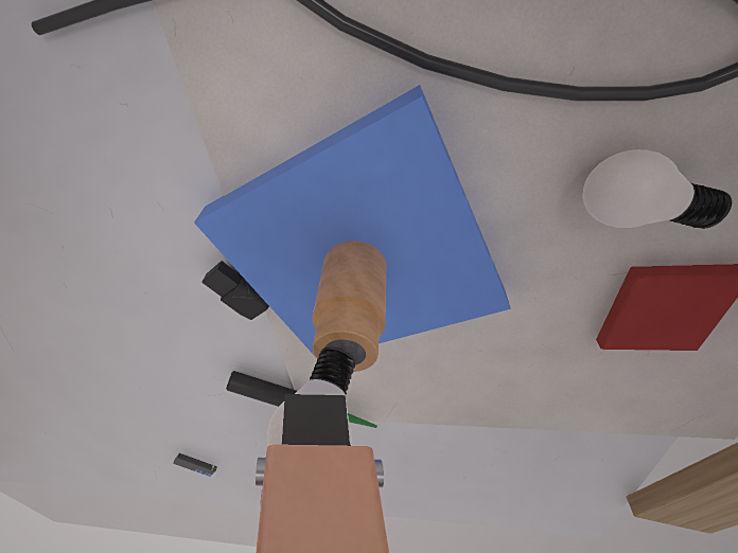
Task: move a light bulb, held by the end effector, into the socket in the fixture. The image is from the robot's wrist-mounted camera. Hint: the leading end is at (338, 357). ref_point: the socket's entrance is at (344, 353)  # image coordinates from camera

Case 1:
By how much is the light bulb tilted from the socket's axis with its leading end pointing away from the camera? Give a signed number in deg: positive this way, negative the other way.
-6

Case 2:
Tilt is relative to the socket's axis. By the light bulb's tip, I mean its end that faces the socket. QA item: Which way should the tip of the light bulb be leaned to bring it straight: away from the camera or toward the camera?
The tip should be leaned 6° away from the camera.

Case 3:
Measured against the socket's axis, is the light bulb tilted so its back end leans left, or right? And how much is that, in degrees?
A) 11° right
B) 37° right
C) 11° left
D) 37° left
C

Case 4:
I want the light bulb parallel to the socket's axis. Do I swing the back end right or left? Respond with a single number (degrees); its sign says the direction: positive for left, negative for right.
-11
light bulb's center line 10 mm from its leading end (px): (328, 385)
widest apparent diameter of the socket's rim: 42 px
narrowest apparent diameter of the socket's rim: 26 px
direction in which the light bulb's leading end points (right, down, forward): [0.34, -0.71, 0.62]
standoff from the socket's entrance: 1.4 mm
